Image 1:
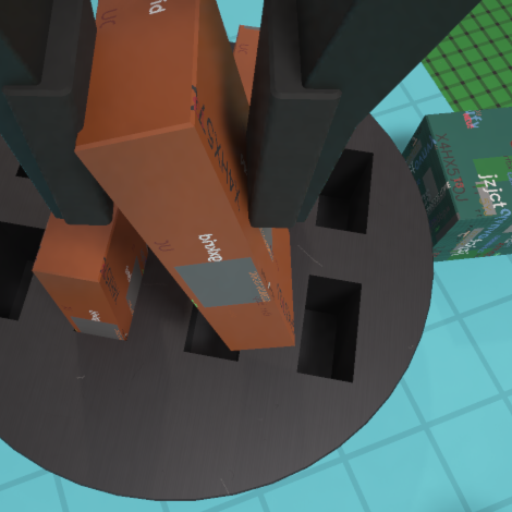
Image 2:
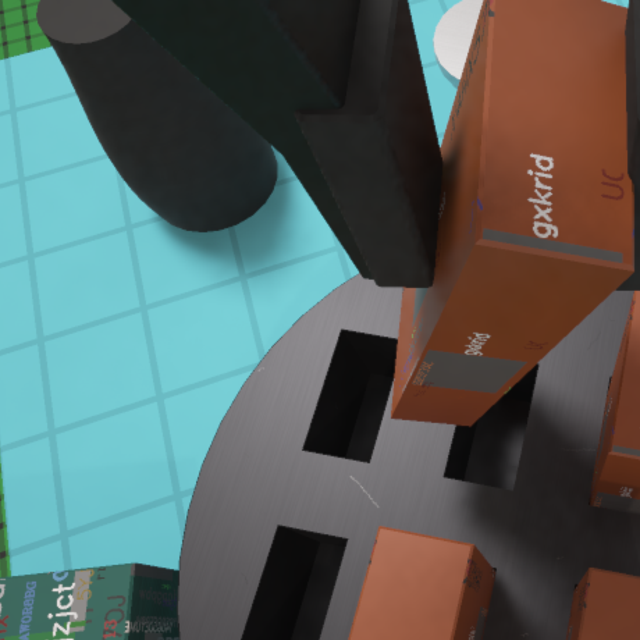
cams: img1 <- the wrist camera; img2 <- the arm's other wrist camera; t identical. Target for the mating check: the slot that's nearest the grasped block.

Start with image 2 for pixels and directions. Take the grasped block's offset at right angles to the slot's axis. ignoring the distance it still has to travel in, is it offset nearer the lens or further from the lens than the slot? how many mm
further from the lens, 9.5 mm

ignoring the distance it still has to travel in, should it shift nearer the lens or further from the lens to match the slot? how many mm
nearer the lens, 9.5 mm

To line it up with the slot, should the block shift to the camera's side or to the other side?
the camera's side

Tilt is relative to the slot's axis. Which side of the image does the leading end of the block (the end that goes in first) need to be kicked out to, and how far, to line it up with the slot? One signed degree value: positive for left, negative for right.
-15°

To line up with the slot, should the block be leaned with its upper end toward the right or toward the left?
Its upper end should be leaned toward the left.

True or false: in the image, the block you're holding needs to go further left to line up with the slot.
False

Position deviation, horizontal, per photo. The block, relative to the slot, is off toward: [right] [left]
Left

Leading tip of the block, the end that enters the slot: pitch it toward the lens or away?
Toward the lens

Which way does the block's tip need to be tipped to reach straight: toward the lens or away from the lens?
Toward the lens, by 10°.

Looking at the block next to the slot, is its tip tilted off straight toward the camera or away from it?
Its tip is tilted off away from the camera.

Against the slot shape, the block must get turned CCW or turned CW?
CW
